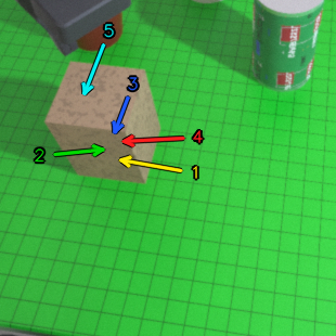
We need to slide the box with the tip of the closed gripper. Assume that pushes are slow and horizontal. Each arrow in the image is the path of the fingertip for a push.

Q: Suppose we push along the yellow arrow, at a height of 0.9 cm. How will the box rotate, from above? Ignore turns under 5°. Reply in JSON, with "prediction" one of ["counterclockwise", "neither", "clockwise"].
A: {"prediction": "clockwise"}
